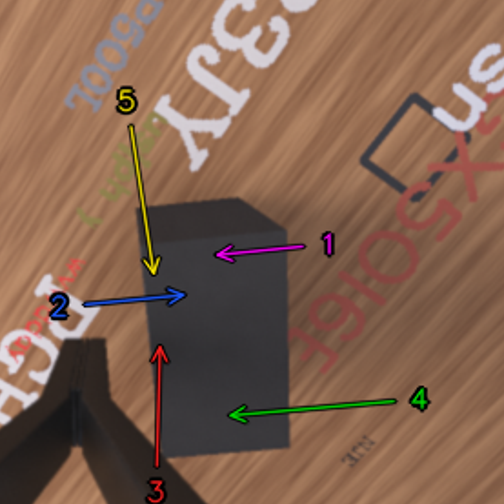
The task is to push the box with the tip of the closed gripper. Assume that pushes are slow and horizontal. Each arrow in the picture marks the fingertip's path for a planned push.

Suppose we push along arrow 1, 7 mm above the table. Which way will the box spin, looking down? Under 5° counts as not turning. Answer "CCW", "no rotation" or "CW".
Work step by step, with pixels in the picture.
The push goes from (303, 246) to (217, 254).
In the picture, it goes mostly left.
The center of mass is at (203, 314). Projected to the push's height, it's at (195, 293).
The push's line passes above the center of mass.
Pushing left, above the center of mass, turns it counterclockwise.
Answer: CCW
